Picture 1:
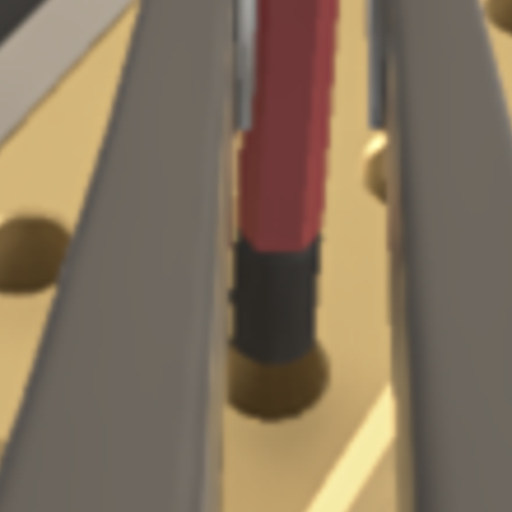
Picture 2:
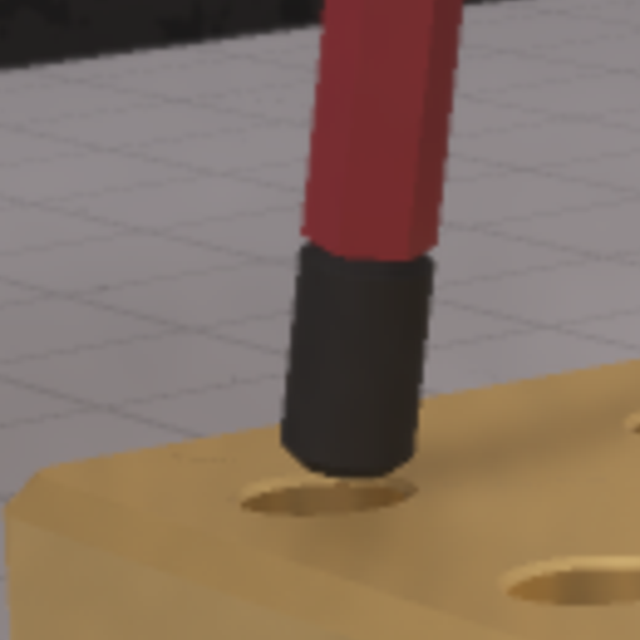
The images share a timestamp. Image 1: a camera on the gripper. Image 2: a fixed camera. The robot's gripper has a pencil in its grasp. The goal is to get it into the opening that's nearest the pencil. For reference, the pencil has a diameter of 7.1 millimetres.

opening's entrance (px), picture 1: [271, 371]
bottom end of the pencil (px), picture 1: [271, 344]
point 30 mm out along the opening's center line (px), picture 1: [268, 122]
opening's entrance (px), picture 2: [324, 493]
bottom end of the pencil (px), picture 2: [345, 462]
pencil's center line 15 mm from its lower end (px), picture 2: [374, 191]
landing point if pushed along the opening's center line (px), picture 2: [347, 495]
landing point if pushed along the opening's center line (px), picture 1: [272, 357]
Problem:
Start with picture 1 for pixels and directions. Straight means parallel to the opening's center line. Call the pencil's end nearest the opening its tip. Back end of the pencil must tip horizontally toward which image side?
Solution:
Left
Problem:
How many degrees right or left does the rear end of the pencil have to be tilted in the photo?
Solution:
3° left.
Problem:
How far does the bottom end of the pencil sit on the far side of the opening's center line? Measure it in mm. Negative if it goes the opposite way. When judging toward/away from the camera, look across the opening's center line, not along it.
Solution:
1.4
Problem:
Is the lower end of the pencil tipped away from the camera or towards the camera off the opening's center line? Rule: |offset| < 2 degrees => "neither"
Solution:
towards
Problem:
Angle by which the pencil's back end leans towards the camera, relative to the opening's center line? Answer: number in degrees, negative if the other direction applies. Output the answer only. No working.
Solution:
-11
